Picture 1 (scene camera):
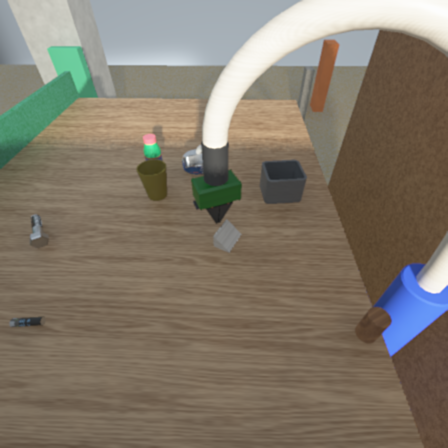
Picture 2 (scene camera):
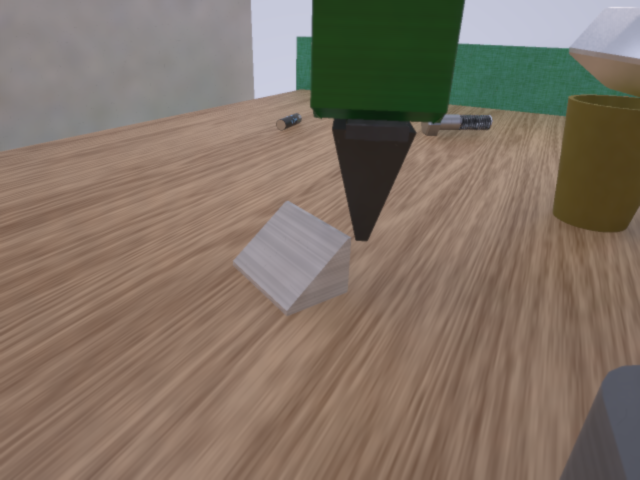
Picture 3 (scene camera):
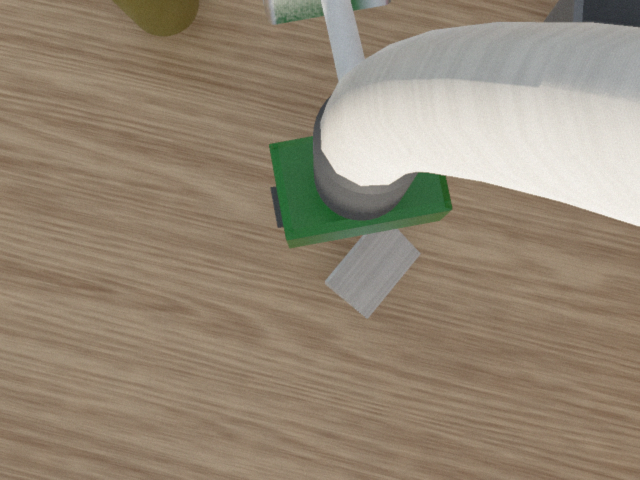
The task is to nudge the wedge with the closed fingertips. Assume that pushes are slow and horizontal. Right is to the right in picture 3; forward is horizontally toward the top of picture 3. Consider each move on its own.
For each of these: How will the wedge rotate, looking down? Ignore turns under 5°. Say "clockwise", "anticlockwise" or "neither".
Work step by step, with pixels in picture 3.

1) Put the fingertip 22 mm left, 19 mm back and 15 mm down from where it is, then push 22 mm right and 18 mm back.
Center of mass: [367, 262]
Path: [316, 242] to [349, 269]
Looking along the push, its line passes 11 mm right of the center of mass.
Pushing on the right turns it counterclockwise.
Answer: anticlockwise

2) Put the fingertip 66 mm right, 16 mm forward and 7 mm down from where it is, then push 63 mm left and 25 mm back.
Center of mass: [367, 262]
Path: [450, 189] to [355, 226]
Looking along the push, its line passes 25 mm right of the center of mass.
Pushing on the right turns it counterclockwise.
Answer: anticlockwise
